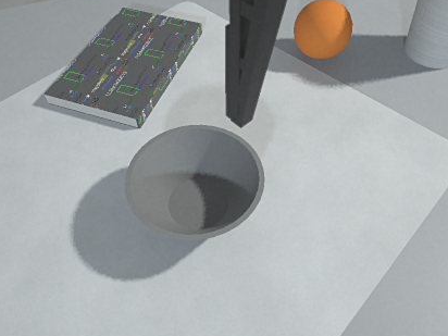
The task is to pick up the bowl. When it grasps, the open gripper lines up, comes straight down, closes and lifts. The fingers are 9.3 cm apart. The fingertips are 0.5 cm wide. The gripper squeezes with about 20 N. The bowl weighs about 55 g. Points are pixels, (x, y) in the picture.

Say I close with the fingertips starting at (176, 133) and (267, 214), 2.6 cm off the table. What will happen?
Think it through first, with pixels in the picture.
Way in: clear.
The fingers overlap it by 1.1 cm from their tips.
Width at the pads: 8.2 cm
Once gripped, the pads press on it about 15° from head-on.
Weight: about 55 g
Center of mass: (196, 193), 2.0 cm horizontally from the middle of where it's gripped
The pads can hold that.
Answer: It's held firmly, and lifts cleanly.
